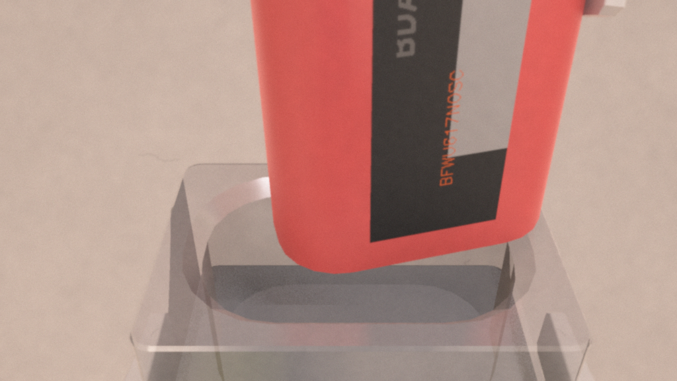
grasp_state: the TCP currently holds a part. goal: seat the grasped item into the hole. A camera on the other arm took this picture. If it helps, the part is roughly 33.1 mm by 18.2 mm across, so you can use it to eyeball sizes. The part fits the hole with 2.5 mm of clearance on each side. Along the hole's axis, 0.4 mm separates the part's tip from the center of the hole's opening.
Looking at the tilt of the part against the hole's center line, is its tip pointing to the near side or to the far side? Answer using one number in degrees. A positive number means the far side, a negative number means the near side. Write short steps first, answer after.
If it were straight, the part would be seen about 51° from end-on
It's seen about 51° from end-on
Its tail end leans 51 - 51 = 0°
So: 0
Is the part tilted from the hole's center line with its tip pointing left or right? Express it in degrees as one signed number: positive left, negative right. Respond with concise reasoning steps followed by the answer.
Tip at [405, 216]
20 mm back along its center line: [413, 72]
If it were straight, that would be at [416, 72]
The difference has a component of 3.4 px left
At about 9.27 px/mm, that's 3.4 / 9.27 = 0.4 mm
Its tail end leans asin(0.4 / 20) = 1° that way, so its tip points right
So: -1
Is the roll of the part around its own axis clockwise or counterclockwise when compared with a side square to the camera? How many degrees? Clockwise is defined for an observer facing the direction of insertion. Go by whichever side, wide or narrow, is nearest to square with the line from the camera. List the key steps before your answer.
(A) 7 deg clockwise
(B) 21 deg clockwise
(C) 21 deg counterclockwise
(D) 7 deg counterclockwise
Across its tip, its midline runs from [285, 237] to [517, 195]
Square to the camera, that would run from [285, 209] to [530, 223]
So it's rolled about 21° counterclockwise
So: C
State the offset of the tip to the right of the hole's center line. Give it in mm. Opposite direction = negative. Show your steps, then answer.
Tip at [405, 216], hole at [358, 239]
Gap along the axis ≈ 0.4 mm
Pushed straight in, it lands at [405, 218]
Its miss has a component of 46.0 px right
Scale that way ≈ 8.03 px/mm
Offset = 46.0 / 8.03 = 5.7 mm
So: 5.7
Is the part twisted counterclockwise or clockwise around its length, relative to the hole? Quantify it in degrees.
counterclockwise, 14 deg
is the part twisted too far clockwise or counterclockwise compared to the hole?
counterclockwise
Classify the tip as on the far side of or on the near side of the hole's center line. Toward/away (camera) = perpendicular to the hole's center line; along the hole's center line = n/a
far side
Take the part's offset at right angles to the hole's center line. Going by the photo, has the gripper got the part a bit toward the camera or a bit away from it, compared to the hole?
A bit away from the camera, 4.5 mm.
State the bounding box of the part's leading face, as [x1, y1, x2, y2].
[282, 169, 527, 273]
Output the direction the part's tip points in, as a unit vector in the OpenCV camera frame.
[0.02, 0.79, 0.61]
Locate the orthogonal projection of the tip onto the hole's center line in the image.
[358, 237]
